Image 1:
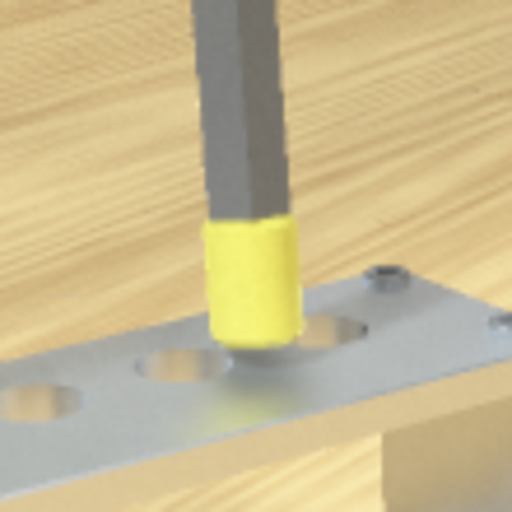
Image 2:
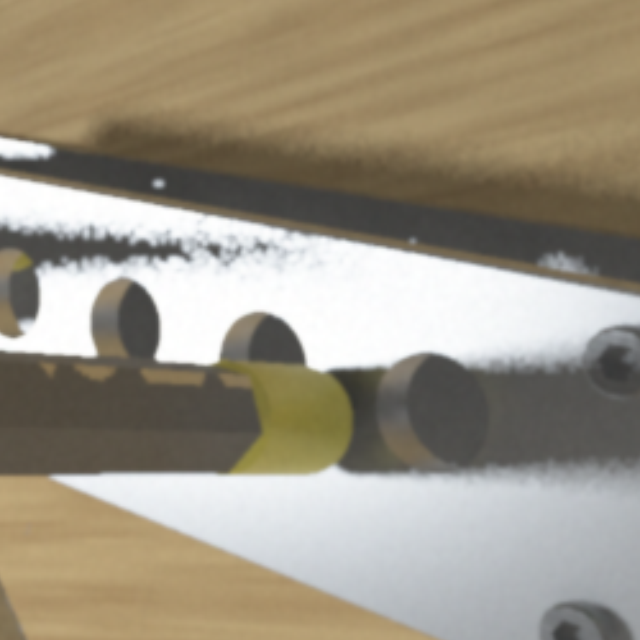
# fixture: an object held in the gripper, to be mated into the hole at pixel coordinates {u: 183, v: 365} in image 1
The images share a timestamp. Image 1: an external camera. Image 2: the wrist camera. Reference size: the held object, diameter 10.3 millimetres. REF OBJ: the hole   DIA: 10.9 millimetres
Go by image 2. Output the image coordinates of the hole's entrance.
[261, 365]

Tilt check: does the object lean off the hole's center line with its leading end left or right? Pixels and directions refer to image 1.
right

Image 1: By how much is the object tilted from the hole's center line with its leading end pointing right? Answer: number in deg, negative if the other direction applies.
3

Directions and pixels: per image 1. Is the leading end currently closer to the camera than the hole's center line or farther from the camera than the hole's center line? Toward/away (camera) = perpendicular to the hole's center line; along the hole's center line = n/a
farther

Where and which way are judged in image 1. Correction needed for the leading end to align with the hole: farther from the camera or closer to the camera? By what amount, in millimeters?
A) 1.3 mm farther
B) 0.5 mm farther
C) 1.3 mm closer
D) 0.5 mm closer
C

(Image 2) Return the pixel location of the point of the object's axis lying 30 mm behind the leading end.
[93, 413]

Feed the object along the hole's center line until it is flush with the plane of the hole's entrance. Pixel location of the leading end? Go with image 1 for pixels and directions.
[258, 358]

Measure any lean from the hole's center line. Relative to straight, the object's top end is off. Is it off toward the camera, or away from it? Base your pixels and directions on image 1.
away

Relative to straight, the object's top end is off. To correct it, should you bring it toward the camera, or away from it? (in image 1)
toward

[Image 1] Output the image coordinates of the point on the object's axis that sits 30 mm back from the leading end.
[238, 69]

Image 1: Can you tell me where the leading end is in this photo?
[258, 341]

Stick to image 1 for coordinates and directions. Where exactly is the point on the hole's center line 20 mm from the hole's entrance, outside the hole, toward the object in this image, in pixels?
[178, 188]

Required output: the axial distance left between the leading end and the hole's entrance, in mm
2.0 mm

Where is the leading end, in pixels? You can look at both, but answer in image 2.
[309, 420]

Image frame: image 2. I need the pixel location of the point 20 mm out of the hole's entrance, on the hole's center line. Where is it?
[117, 383]

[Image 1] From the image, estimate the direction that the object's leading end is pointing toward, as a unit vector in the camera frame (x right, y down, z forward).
[0.07, 0.99, 0.12]

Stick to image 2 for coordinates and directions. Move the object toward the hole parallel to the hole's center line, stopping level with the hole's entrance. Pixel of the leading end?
[322, 418]

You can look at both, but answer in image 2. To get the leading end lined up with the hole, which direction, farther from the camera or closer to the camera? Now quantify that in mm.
farther, 5.9 mm
